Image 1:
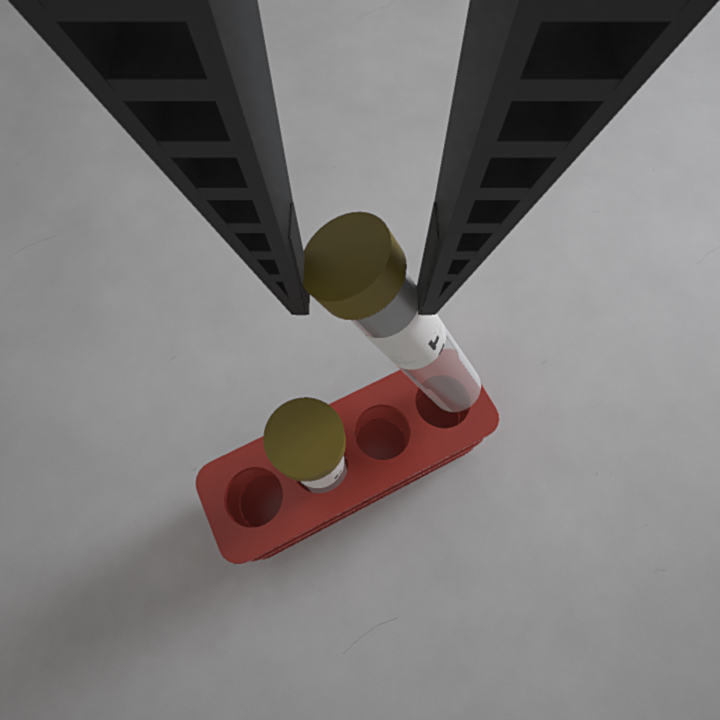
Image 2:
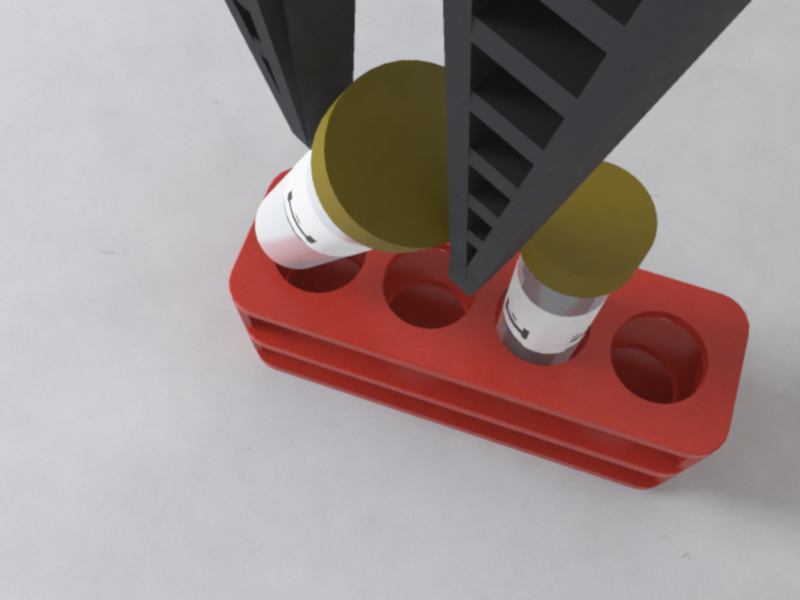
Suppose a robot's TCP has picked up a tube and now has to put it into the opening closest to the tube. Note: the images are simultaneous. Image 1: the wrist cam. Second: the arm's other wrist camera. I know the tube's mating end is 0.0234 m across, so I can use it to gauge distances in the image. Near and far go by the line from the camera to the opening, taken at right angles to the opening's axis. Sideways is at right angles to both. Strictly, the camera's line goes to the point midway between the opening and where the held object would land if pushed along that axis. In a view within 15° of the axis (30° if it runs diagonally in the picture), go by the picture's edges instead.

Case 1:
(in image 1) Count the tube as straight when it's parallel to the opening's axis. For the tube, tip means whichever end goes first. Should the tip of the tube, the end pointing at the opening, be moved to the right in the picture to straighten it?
No

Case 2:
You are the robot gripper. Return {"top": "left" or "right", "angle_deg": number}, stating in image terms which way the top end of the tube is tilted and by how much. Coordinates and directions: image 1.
{"top": "left", "angle_deg": 23}

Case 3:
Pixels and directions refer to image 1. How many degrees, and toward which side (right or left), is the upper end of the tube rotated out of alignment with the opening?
23° to the left

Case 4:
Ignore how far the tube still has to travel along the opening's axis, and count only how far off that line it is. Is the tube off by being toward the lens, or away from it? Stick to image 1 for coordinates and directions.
Away from the lens, 5 mm.

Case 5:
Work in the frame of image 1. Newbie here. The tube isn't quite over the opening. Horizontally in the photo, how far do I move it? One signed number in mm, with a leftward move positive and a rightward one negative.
+2 mm

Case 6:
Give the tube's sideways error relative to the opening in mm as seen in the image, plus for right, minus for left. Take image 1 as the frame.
+2 mm
